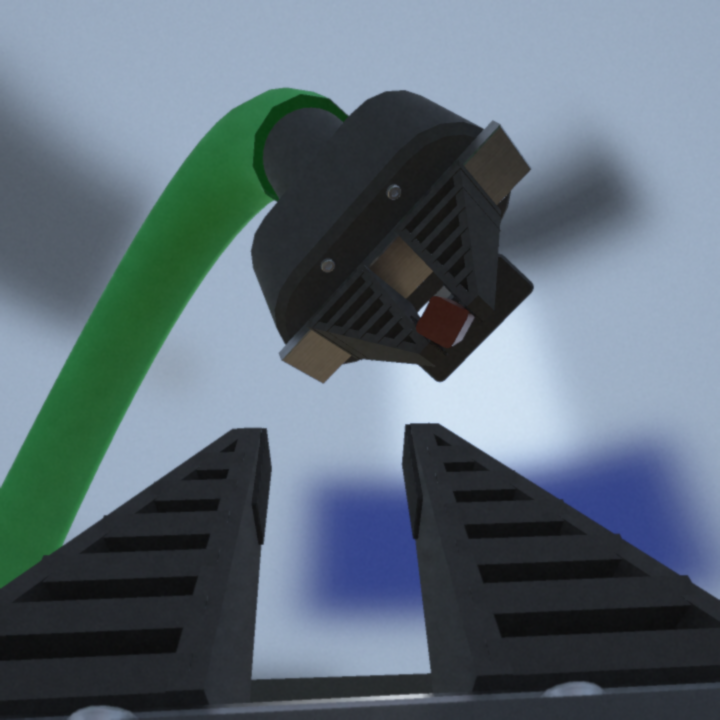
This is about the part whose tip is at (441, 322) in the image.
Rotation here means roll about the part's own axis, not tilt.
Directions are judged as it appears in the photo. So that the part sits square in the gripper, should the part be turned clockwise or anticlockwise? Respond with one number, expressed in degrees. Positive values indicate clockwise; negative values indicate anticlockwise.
17
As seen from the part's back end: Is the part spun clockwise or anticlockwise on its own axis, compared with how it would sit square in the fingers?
clockwise
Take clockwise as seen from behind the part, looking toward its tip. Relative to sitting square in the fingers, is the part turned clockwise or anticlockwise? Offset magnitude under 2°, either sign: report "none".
clockwise
